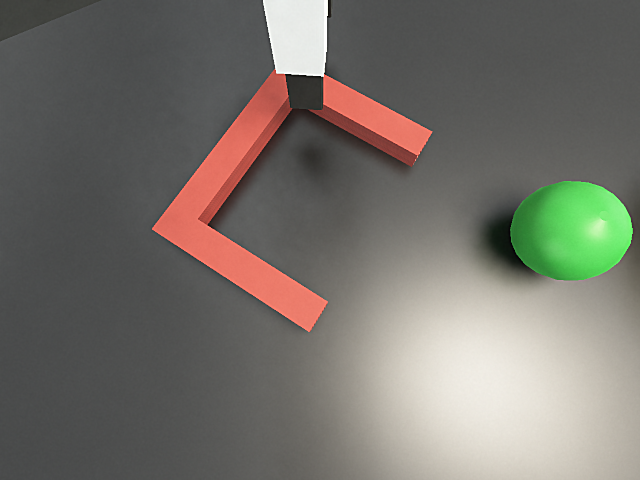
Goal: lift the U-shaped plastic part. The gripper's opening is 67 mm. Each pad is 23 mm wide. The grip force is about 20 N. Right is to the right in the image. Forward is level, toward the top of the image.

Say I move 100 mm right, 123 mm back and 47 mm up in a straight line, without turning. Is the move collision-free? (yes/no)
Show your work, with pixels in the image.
Path of the gripper's tip: [311, 56] to [507, 191]
Height above the table: 32 mm to 79 mm
Nothing is in the way.
Answer: yes
